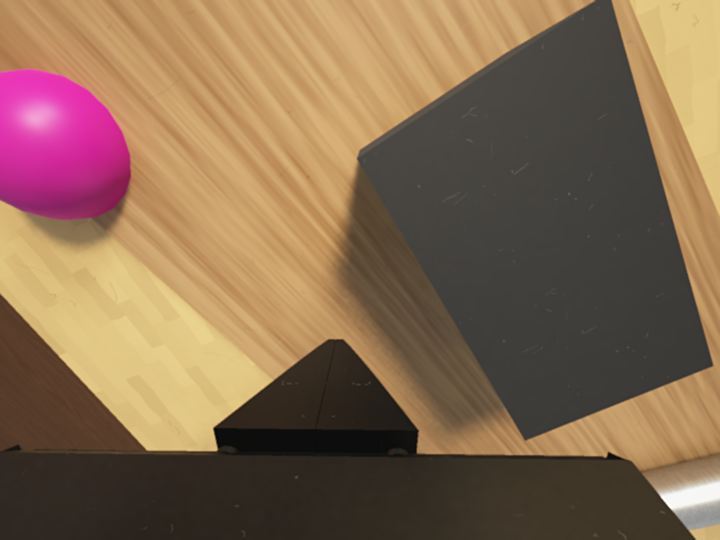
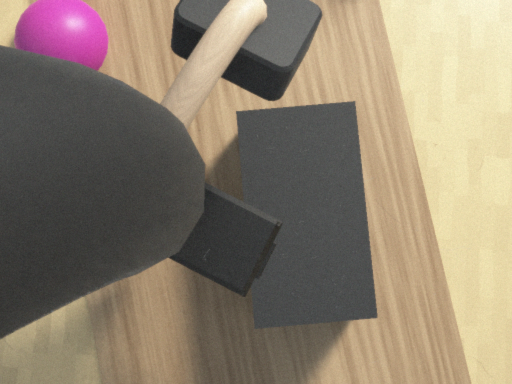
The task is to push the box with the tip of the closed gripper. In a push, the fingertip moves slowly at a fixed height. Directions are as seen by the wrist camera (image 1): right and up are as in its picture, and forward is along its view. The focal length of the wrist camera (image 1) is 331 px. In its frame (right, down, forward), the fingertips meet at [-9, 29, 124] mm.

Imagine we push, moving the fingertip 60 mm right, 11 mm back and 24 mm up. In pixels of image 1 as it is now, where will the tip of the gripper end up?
[509, 284]

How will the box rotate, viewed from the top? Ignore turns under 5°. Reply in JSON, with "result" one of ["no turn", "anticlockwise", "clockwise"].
{"result": "no turn"}

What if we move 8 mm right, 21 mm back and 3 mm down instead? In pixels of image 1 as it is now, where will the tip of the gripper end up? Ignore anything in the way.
[355, 374]

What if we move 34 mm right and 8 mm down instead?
[426, 370]
